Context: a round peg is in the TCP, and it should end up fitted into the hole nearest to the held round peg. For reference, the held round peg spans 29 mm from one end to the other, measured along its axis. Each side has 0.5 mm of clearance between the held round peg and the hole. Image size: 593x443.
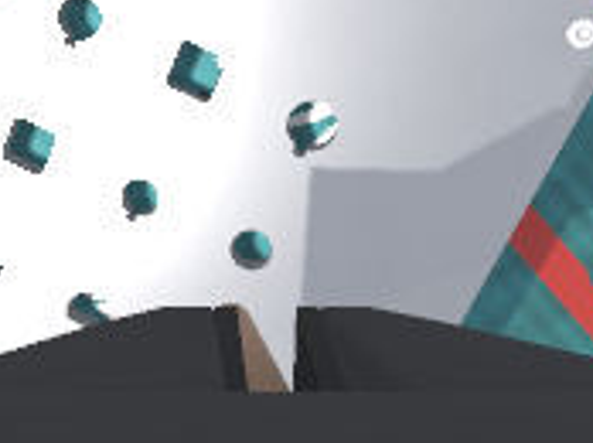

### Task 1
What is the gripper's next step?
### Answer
Swing the round peg's back end 16° to the left, pivoting on its tip. Then slide it straight in.
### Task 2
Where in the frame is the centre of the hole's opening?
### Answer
(251, 250)
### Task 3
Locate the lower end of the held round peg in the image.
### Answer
(229, 323)
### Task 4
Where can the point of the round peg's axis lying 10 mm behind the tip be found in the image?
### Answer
(245, 356)
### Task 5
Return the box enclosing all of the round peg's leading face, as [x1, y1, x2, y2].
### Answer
[208, 303, 251, 343]
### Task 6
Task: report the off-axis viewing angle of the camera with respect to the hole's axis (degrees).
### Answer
16
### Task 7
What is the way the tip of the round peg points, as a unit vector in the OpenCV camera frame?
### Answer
[-0.13, -0.32, 0.94]
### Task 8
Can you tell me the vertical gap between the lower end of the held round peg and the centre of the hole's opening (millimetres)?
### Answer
33.4
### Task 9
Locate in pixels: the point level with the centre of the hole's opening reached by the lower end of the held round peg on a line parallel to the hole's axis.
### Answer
(249, 250)
